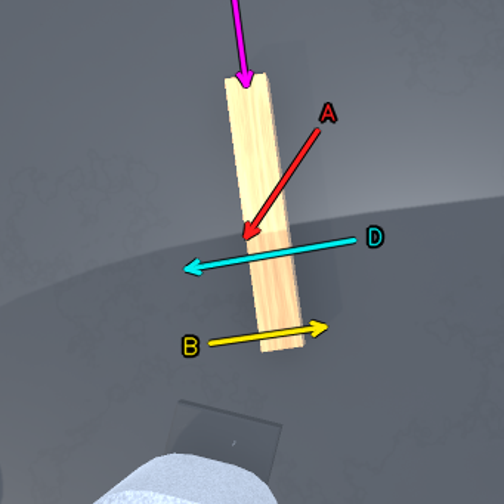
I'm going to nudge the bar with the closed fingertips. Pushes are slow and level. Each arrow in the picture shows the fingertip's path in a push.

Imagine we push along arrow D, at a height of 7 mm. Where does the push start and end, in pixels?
From [354, 240] to [186, 269]

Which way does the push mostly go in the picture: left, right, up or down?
left

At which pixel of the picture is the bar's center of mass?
[265, 212]

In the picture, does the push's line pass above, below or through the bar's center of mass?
Below it

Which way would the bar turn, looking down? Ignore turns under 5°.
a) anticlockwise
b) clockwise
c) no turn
b
